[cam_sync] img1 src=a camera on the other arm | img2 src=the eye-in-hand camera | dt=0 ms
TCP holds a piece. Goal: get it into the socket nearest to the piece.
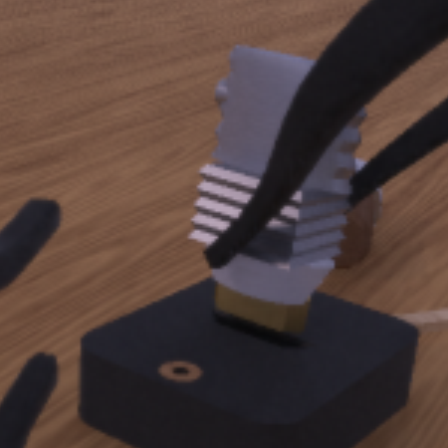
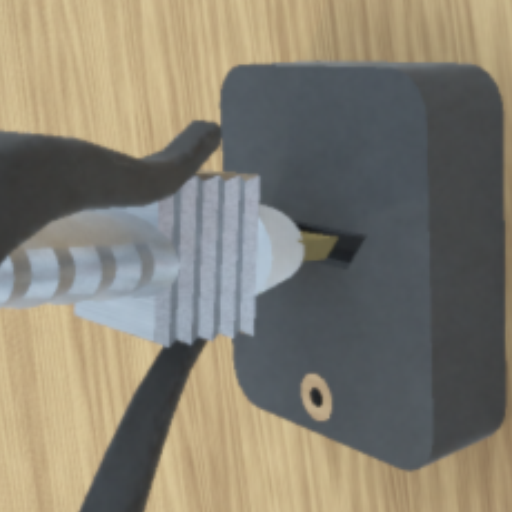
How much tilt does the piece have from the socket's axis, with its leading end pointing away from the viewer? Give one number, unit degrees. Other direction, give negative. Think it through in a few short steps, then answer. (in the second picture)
If it were straight, the piece would be seen about 54° from end-on
It's seen about 52° from end-on
Its tail end leans 54 - 52 = 2° toward the viewer, so its leading end points away from the viewer
Answer: 2
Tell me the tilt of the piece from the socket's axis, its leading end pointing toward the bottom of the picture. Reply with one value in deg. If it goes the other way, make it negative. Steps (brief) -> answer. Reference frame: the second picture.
Leading end at (294, 241)
50 mm back along its center line: (30, 256)
If it were straight, that would be at (30, 297)
The difference has a component of 39.0 px toward the top of the picture
At about 6.62 px/mm, that's 39.0 / 6.62 = 5.9 mm
Its tail end leans asin(5.9 / 50) = 7° that way, so its leading end points toward the bottom of the picture
Answer: 7
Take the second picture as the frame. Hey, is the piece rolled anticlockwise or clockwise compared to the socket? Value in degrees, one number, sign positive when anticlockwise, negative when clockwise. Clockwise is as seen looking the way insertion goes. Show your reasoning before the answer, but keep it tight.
Across its leading end, its midline runs from (293, 252) to (294, 230)
Matched to the socket, that would run from (293, 252) to (295, 231)
So it's rolled about 2° anticlockwise
Answer: 2
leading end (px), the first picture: (253, 318)
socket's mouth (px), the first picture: (256, 330)
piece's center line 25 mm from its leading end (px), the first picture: (270, 220)
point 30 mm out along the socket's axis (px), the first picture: (269, 214)
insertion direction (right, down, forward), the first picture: [-0.11, 0.93, 0.34]
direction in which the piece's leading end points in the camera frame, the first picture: [-0.18, 0.95, 0.24]
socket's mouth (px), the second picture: (310, 242)
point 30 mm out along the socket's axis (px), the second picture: (168, 272)
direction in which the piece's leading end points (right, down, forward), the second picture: [0.69, 0.00, 0.72]
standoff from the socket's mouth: 2.6 mm
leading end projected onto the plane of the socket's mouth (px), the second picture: (305, 239)
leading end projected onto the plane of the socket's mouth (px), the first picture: (252, 328)
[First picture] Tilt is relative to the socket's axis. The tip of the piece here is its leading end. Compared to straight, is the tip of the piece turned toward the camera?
Yes
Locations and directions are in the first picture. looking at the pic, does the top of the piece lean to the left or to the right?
right
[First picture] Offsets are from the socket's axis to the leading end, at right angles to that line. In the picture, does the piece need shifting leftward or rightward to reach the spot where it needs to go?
It needs shifting rightward.
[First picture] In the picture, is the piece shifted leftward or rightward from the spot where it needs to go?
It's shifted leftward.
